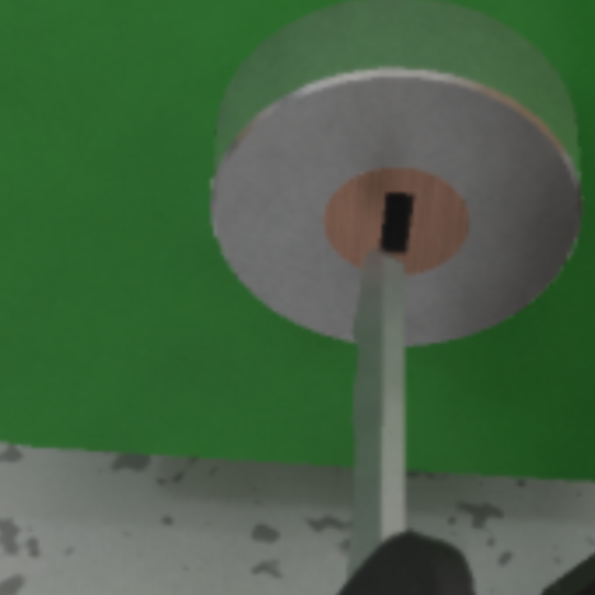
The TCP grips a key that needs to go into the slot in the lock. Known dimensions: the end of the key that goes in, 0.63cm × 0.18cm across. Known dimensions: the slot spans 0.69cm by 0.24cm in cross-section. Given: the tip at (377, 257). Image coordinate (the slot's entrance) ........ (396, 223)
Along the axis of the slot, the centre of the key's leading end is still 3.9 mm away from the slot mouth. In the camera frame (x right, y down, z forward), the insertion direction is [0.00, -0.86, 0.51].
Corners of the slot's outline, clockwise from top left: (386, 191), (414, 193), (406, 253), (379, 251)
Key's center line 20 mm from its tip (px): (375, 446)
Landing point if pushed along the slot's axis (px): (377, 223)
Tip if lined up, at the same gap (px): (396, 257)

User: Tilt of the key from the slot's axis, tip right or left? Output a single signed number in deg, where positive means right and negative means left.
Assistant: 0.0

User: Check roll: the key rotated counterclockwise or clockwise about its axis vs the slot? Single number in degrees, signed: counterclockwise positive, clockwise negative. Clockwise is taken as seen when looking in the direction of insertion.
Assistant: -21.1

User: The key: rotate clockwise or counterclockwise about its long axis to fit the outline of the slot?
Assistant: Counterclockwise
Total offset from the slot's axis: 1.6 mm
